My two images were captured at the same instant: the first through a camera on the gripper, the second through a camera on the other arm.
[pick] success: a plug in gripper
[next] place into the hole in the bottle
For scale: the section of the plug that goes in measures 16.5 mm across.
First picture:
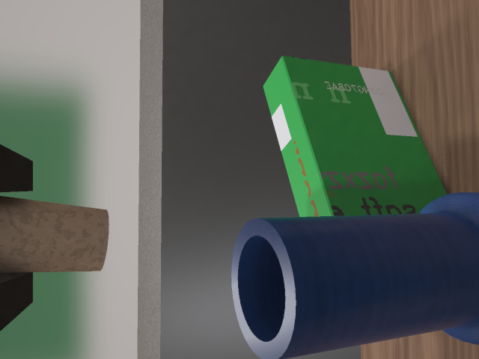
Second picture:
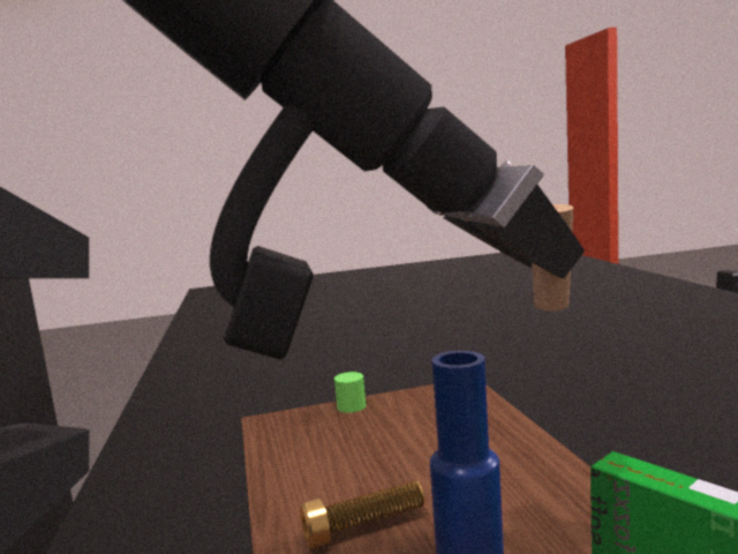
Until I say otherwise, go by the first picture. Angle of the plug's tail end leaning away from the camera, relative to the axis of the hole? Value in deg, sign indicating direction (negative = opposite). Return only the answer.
-2

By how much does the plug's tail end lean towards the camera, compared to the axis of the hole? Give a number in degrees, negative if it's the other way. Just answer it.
2

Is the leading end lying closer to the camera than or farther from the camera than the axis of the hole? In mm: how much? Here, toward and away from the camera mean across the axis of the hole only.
farther, 42 mm

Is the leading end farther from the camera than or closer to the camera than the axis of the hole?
farther

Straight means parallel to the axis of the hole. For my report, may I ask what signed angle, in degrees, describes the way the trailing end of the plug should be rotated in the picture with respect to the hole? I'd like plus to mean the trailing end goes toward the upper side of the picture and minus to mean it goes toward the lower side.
-6°
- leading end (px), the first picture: (102, 240)
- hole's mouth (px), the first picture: (259, 287)
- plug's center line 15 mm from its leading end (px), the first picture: (33, 236)
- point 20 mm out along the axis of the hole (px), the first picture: (139, 299)
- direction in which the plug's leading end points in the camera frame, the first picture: [0.89, 0.12, 0.43]
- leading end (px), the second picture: (551, 305)
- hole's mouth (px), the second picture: (458, 358)
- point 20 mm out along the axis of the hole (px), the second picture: (455, 314)
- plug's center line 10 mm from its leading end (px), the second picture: (551, 283)
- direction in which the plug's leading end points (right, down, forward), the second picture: [0.09, 0.95, 0.30]
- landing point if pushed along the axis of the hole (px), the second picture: (552, 347)
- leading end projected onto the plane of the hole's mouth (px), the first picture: (182, 236)

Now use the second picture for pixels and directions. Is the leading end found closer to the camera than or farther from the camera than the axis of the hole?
farther
